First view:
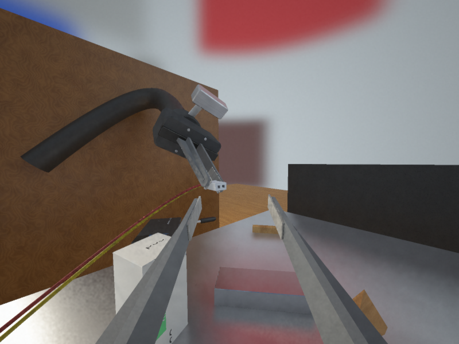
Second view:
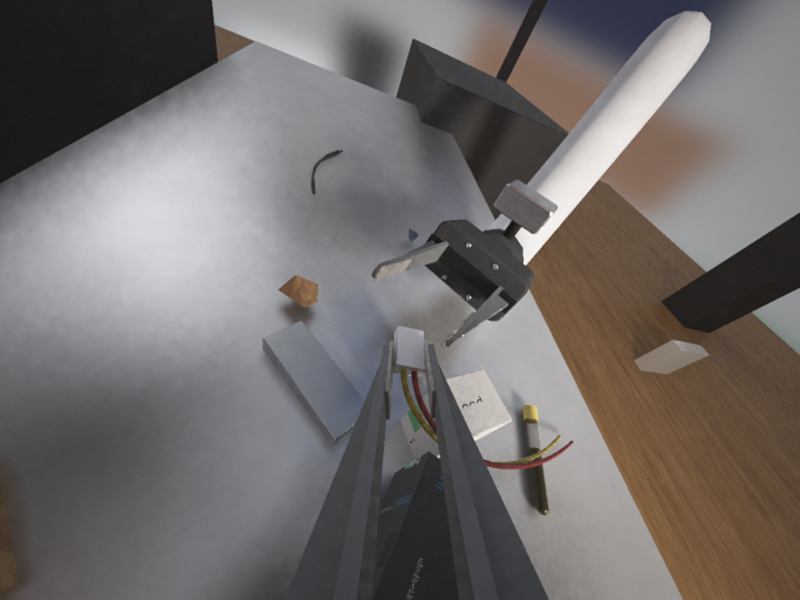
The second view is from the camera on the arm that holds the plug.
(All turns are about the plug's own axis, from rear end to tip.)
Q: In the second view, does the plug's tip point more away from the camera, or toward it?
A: away

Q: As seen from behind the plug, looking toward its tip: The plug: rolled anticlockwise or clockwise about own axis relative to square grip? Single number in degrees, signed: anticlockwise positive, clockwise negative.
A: -22

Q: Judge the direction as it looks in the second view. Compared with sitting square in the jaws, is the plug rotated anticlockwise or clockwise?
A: clockwise

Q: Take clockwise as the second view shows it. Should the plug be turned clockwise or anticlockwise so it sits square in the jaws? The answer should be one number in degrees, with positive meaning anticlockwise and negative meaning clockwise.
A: 22
